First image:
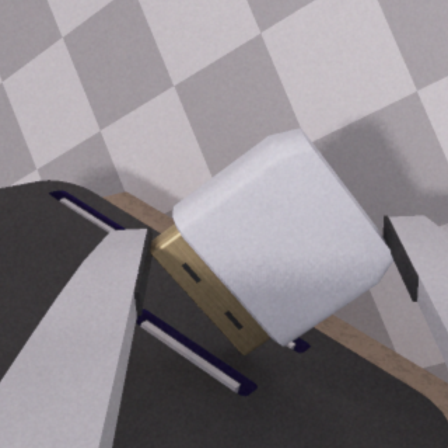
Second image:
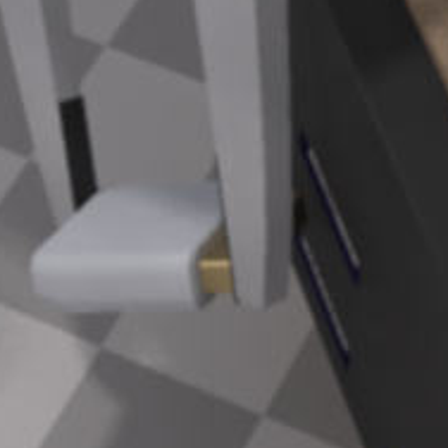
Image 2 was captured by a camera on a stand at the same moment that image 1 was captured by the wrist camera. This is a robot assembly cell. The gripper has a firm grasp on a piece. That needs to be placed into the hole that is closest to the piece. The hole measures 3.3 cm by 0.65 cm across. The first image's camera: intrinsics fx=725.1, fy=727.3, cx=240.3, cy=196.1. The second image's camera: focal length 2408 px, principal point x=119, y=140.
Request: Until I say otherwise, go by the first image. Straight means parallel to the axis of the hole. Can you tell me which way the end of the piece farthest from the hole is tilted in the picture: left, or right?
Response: Right

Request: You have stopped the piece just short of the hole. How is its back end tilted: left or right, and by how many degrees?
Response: Right, 34°

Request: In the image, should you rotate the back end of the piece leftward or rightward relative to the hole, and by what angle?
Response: Leftward, 34°

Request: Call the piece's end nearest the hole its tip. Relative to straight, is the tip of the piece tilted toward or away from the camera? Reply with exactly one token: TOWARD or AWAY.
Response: TOWARD

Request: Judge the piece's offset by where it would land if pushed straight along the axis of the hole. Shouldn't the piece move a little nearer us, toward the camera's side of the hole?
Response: Yes

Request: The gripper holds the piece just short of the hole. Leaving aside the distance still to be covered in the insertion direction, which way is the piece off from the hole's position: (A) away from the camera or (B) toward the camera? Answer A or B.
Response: A

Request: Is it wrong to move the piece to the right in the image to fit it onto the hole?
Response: No

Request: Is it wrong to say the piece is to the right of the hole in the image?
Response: Yes

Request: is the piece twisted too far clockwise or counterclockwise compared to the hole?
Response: counterclockwise

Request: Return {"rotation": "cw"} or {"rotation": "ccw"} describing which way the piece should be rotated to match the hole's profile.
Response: {"rotation": "cw"}
